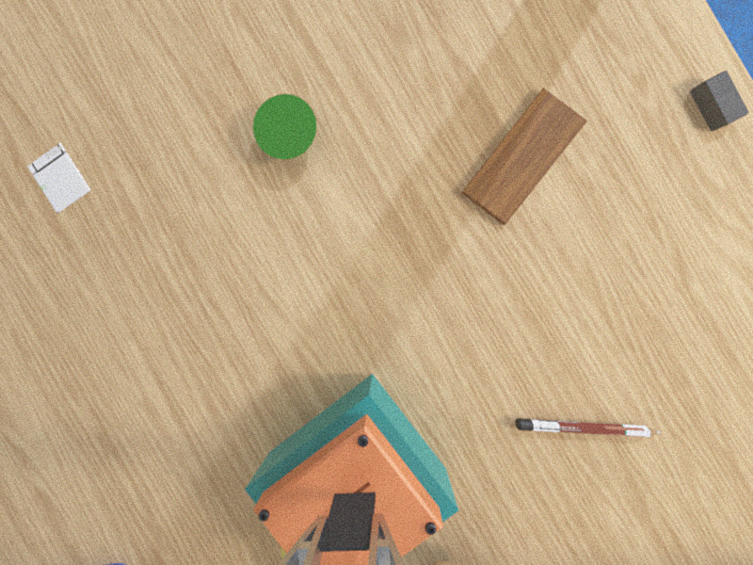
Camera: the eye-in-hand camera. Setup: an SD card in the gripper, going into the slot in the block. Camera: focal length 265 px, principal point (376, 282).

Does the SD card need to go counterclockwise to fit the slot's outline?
Yes

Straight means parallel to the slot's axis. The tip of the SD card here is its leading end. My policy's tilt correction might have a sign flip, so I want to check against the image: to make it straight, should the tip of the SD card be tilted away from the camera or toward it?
The tip should be tilted toward the camera.

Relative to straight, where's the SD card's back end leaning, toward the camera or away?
It's leaning toward the camera.

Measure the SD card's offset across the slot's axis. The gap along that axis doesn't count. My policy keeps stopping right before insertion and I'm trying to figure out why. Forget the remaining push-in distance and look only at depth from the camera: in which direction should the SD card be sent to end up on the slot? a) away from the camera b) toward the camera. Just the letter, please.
a

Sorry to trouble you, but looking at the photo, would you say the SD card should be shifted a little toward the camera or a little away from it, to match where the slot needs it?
away

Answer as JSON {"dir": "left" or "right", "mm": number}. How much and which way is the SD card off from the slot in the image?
{"dir": "right", "mm": 1.1}

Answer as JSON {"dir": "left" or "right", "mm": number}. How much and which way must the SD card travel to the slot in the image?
{"dir": "left", "mm": 1.1}
